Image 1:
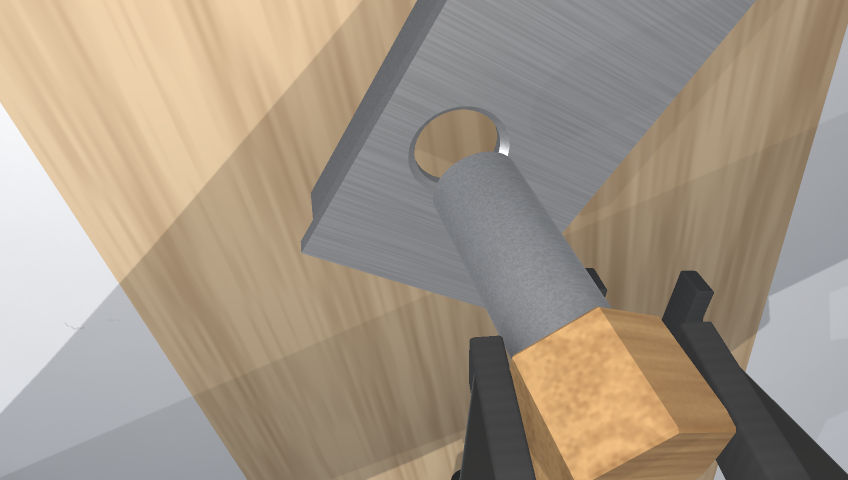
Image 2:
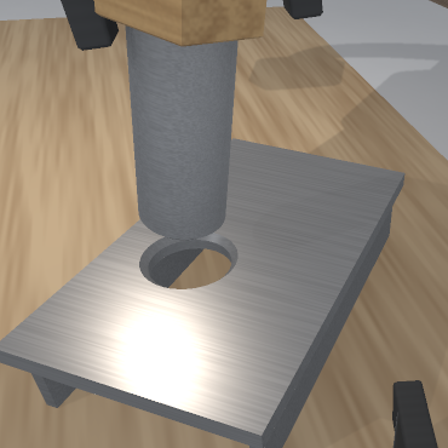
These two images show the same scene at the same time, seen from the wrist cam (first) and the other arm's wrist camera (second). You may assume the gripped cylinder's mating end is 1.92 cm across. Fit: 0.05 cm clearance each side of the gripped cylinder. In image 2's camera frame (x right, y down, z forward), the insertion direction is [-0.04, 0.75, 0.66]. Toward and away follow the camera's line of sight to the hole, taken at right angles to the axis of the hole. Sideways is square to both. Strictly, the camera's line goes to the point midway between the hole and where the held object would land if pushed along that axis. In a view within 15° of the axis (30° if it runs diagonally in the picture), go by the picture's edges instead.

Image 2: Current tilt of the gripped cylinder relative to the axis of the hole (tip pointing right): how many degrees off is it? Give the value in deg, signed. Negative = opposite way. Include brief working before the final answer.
Tip at [182, 218]
30 mm back along its center line: [183, 98]
If it were straight, that would be at [159, 89]
The difference has a component of 21.6 px right
At about 5.33 px/mm, that's 21.6 / 5.33 = 4.1 mm
Its back end leans asin(4.1 / 30) = 8° that way, so its tip points left
=> -8

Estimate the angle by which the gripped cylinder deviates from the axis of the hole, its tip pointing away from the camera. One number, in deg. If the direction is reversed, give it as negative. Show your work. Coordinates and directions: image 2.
If it were straight, the gripped cylinder would be seen about 57° from end-on
It's seen about 50° from end-on
Its back end leans 57 - 50 = 7° towards the camera, so its tip points away from the camera
=> +7
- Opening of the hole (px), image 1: [459, 152]
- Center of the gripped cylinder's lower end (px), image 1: [472, 182]
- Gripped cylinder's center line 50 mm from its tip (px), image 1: [586, 377]
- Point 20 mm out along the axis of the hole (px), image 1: [481, 205]
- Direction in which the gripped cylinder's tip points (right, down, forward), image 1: [-0.32, -0.69, 0.65]
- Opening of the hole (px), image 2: [189, 258]
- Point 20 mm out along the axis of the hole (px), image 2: [176, 186]
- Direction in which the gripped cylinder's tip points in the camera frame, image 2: [-0.21, 0.68, 0.70]
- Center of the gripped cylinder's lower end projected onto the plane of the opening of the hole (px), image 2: [190, 258]
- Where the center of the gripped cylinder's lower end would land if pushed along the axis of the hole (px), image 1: [460, 153]

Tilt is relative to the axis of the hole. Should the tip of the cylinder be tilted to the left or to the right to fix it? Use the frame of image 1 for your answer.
The tip should be tilted to the right.
